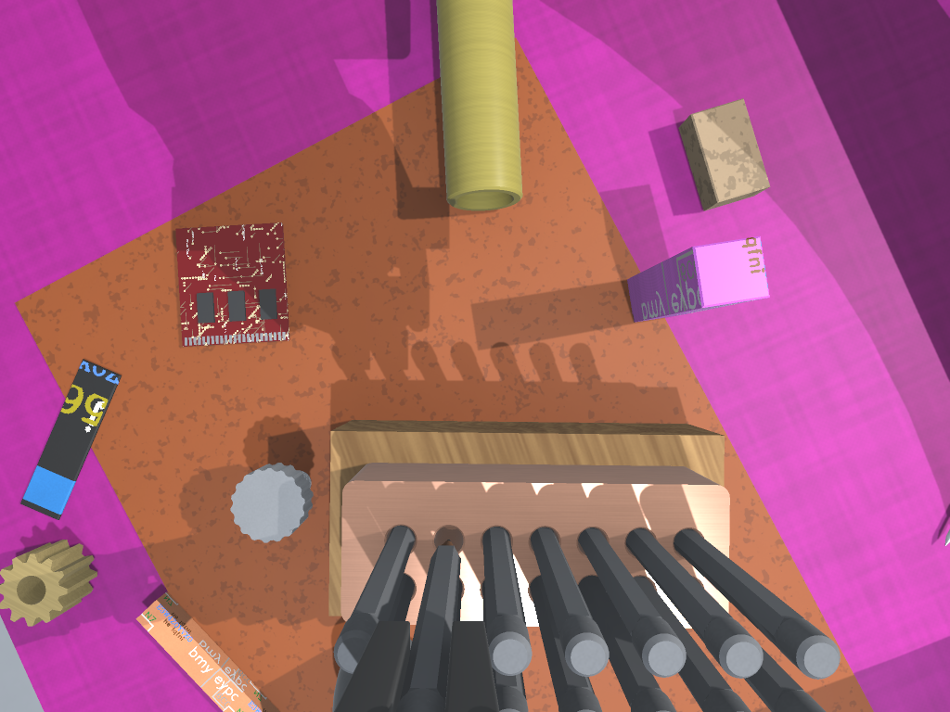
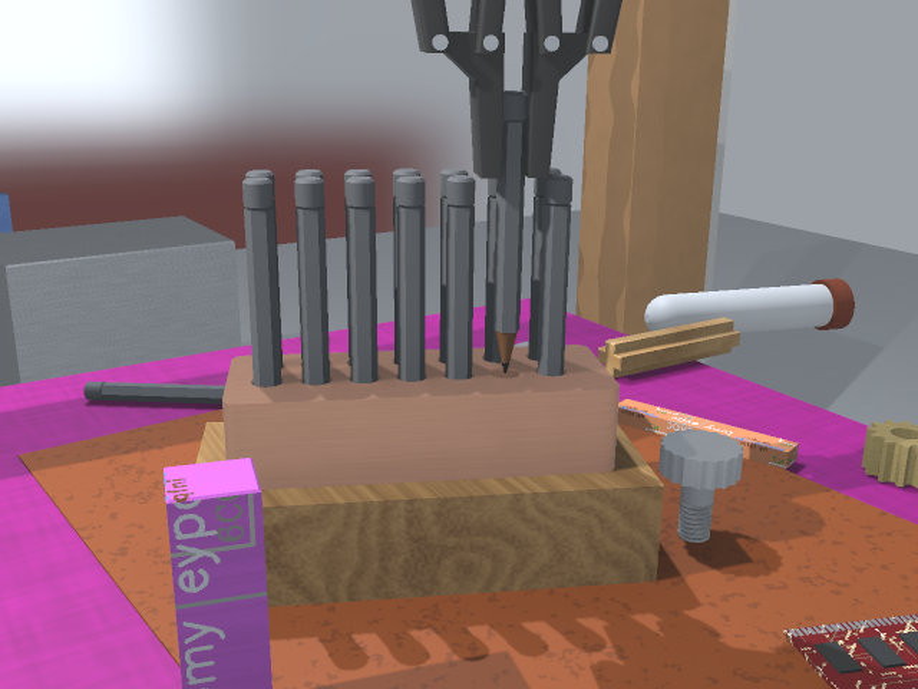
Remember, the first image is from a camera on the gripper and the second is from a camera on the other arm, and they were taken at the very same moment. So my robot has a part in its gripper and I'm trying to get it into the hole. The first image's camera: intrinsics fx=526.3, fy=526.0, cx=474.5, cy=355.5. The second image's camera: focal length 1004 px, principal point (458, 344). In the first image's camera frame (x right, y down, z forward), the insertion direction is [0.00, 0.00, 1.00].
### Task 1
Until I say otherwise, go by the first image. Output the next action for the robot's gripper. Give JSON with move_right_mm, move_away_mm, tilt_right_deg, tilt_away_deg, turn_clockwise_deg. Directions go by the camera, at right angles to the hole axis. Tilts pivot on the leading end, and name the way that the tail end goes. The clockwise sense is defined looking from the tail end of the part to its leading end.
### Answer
{"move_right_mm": 0.0, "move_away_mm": 0.2, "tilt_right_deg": 0, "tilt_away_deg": 0, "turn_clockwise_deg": 0}
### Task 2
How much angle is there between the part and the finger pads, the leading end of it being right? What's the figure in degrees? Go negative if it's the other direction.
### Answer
0
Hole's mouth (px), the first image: (448, 541)
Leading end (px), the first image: (448, 540)
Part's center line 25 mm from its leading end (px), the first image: (444, 571)
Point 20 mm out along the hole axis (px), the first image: (445, 565)
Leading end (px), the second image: (505, 372)
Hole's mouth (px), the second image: (505, 372)
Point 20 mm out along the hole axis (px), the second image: (506, 316)
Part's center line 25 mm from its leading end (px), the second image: (507, 301)
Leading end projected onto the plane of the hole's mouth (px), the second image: (505, 372)
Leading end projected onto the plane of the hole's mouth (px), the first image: (448, 540)
